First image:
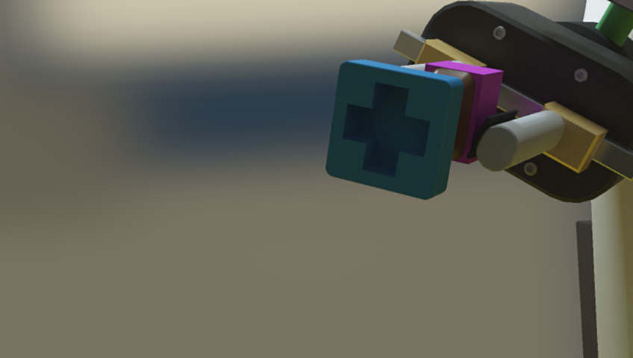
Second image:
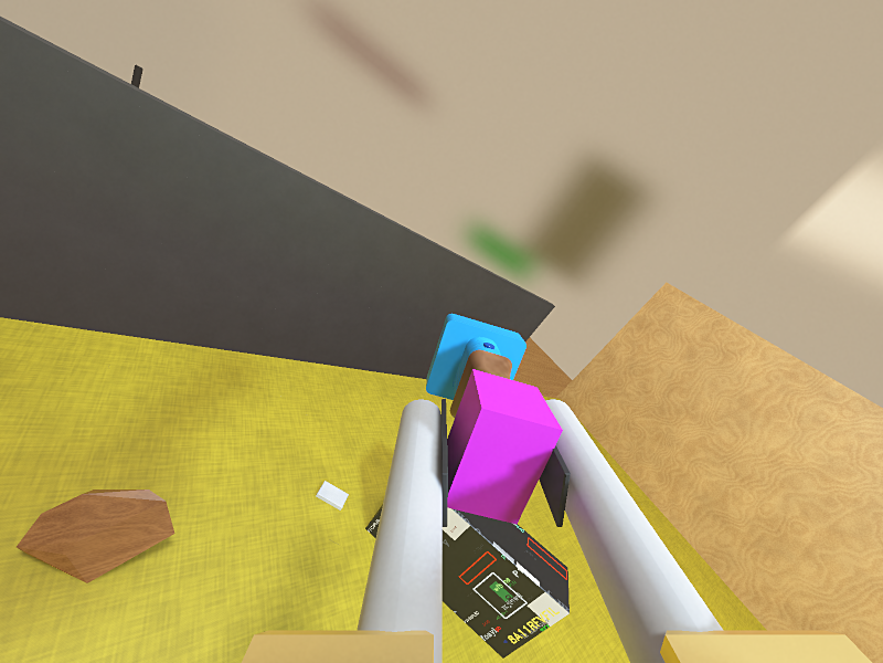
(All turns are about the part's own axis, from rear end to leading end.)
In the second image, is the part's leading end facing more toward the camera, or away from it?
Away

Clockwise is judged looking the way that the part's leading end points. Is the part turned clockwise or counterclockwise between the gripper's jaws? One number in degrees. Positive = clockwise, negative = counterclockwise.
17

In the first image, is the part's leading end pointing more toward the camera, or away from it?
Toward
